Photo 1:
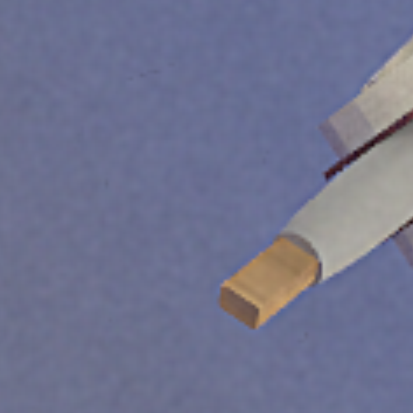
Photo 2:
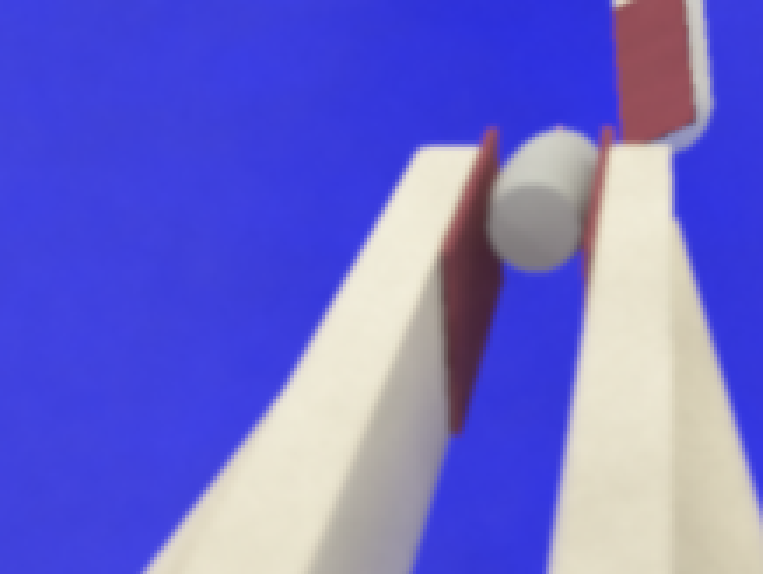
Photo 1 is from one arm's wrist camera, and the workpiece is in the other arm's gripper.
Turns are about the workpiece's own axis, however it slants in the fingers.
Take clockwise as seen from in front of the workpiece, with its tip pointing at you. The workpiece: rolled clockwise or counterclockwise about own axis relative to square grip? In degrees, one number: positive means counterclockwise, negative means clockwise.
+31
